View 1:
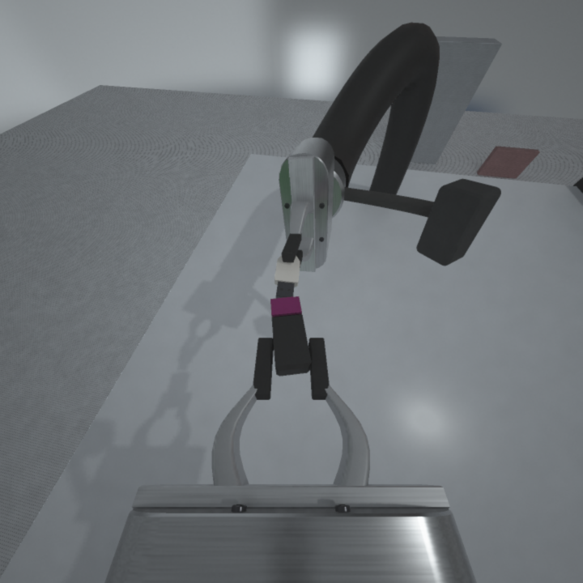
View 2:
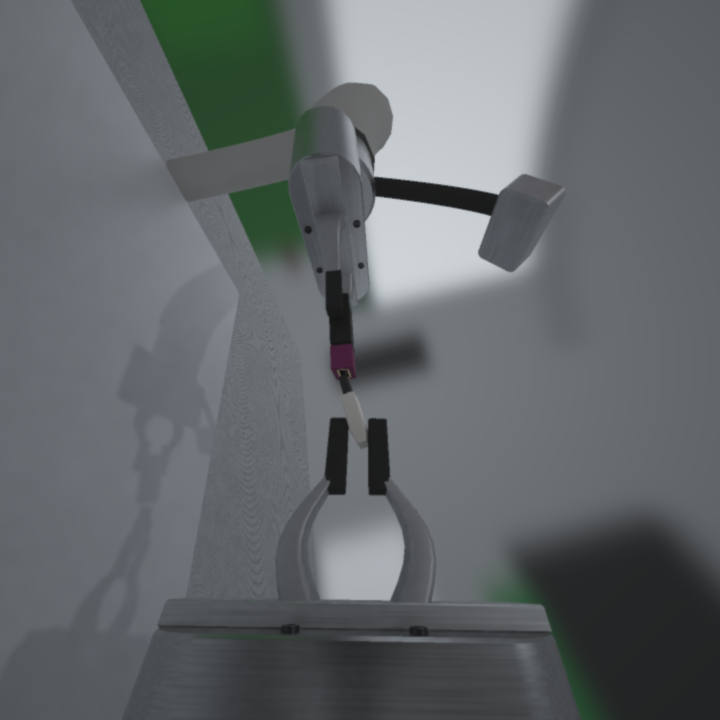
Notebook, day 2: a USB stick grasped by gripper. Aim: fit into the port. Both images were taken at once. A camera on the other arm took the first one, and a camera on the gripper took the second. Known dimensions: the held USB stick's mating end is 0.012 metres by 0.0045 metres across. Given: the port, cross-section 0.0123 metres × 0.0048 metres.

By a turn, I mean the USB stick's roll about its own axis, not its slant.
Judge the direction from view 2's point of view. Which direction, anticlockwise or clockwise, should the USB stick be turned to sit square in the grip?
clockwise

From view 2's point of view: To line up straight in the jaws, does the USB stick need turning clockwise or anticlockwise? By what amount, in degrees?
clockwise, 11°

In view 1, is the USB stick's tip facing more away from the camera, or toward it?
toward
